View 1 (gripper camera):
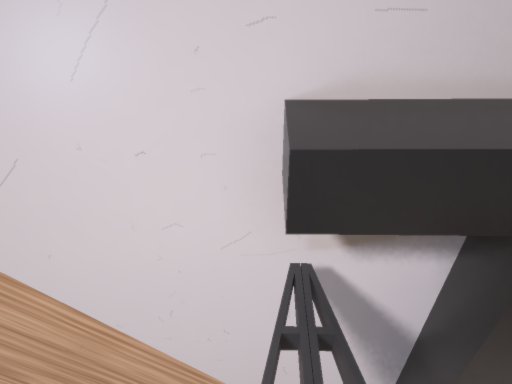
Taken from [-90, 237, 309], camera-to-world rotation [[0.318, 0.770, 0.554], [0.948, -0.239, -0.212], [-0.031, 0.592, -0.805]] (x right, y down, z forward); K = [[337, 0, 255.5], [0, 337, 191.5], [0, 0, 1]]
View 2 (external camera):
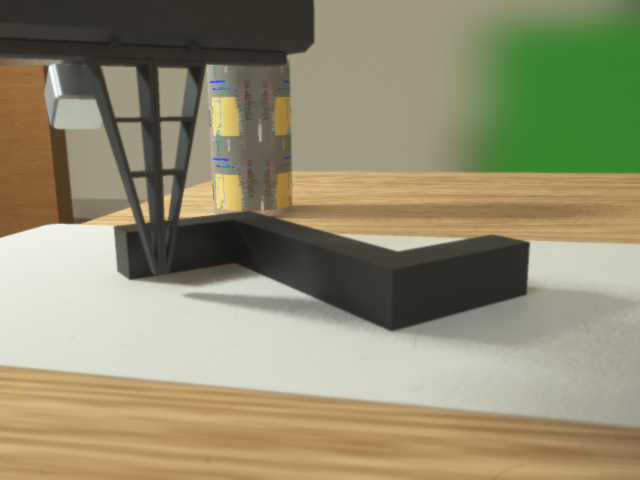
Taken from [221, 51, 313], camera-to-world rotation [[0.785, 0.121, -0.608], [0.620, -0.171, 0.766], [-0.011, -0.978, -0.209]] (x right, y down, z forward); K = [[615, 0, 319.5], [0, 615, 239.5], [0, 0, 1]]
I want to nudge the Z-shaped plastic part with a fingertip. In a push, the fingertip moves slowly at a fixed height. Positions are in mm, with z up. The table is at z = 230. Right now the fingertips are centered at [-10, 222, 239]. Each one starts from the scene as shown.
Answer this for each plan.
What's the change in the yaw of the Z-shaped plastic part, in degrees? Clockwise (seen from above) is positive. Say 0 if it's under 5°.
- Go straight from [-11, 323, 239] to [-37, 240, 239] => -35
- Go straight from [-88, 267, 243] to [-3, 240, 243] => -14
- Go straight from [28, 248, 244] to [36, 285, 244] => 0
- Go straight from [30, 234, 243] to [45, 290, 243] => -9
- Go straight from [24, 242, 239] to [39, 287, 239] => 0
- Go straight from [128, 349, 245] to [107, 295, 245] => 11
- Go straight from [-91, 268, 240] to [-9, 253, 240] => -7
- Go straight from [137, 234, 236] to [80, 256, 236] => 0
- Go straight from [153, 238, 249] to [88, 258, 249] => 0
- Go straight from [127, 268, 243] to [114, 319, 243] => -11
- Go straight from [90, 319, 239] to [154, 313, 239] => 17
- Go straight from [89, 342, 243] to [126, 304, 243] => 13
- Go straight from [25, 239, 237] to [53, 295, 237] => -8
